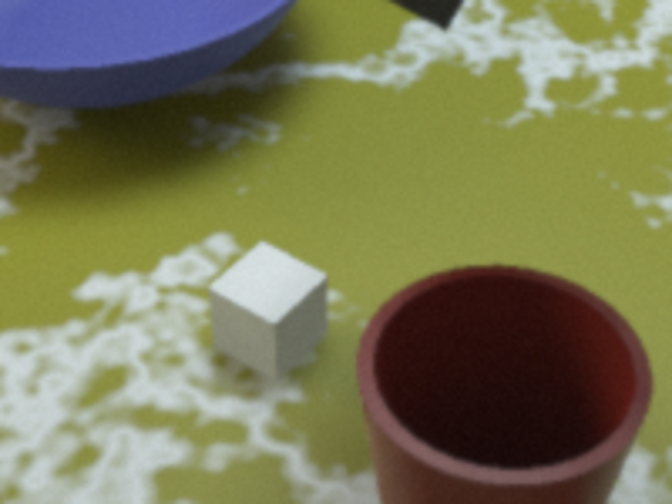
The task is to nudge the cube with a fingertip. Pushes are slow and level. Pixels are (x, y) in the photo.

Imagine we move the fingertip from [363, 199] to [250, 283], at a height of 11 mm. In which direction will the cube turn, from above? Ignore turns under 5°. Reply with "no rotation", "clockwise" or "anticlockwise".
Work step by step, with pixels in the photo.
In the photo, it goes mostly left.
The center of mass is at [269, 311].
The push's line passes above the center of mass.
Pushing left, above the center of mass, turns it counterclockwise.
Answer: anticlockwise
